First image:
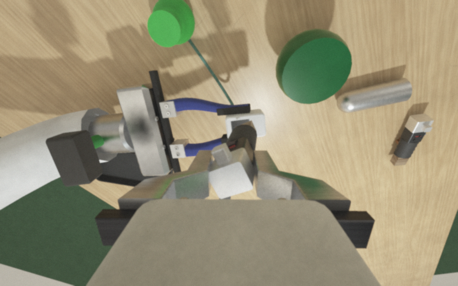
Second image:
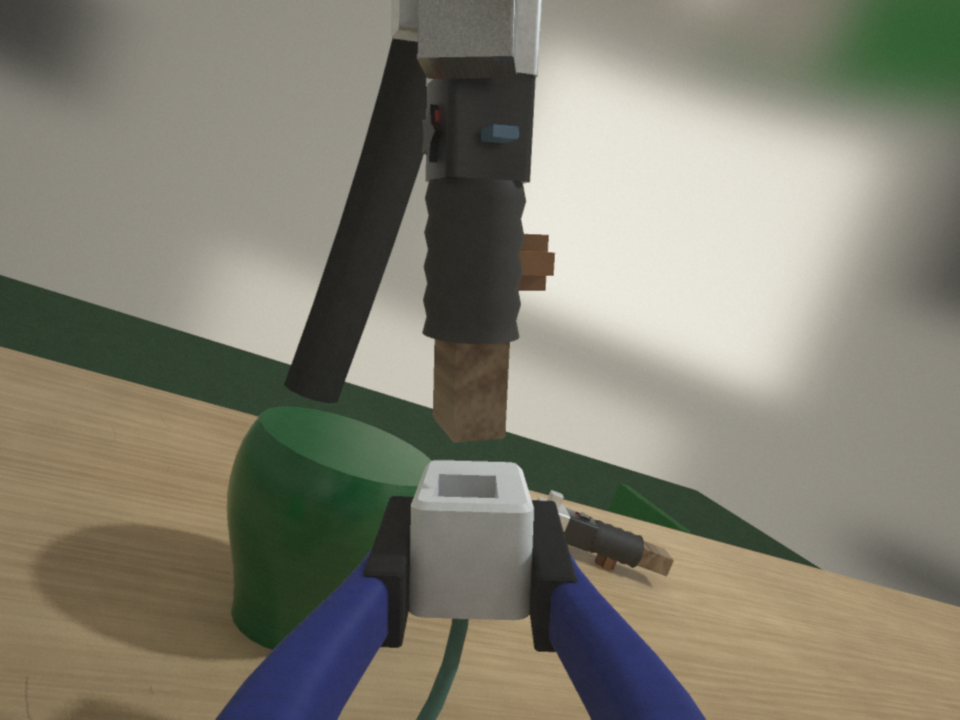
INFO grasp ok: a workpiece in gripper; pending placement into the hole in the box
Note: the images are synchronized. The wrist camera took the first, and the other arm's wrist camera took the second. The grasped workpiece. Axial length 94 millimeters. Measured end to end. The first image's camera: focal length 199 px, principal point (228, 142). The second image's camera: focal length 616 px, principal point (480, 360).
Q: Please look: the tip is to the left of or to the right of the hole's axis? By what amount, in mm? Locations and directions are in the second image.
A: Left, 0.2 mm
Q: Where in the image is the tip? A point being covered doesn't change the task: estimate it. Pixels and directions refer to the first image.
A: (245, 128)
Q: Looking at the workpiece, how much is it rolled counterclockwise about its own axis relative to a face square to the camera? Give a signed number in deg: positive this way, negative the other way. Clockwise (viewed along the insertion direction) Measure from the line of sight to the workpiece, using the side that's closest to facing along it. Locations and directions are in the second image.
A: 18.2
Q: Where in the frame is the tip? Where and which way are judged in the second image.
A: (467, 428)
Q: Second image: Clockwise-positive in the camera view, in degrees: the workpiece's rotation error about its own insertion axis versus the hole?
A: -18.8°
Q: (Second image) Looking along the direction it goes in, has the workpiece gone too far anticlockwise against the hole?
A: Yes
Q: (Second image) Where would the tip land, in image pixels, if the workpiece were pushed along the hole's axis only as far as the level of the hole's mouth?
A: (465, 479)
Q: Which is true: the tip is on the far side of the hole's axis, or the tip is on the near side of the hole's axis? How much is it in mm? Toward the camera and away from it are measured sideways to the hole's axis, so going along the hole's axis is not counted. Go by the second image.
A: Far side, 4.8 mm
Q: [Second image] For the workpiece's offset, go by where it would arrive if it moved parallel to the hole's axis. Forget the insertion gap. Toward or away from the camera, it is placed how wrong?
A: Too far away from the camera
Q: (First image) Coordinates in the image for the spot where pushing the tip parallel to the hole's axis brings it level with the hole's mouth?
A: (245, 125)
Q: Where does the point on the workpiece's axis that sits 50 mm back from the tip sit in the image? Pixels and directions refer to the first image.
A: (239, 149)
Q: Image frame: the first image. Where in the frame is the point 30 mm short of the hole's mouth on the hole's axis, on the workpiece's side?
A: (241, 135)
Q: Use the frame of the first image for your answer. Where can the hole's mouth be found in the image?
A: (240, 126)
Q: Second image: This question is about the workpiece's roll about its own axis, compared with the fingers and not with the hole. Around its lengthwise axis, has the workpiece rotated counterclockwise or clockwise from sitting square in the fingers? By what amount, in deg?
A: Counterclockwise, 25.7 deg
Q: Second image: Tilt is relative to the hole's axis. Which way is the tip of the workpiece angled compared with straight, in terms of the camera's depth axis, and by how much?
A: Away from the camera, 9.0°
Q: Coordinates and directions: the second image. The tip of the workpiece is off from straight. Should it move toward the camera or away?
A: toward
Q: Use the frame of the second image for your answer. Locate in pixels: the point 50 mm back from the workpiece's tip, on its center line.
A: (475, 204)
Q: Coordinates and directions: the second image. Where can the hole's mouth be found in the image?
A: (466, 485)
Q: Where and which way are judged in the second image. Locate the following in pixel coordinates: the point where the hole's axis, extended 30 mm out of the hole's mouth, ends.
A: (470, 351)
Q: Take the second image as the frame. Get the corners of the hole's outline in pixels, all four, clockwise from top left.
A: (438, 474), (495, 475), (498, 498), (433, 496)
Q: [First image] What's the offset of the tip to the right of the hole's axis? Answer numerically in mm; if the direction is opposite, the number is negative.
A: 4.8
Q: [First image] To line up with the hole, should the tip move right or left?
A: Left
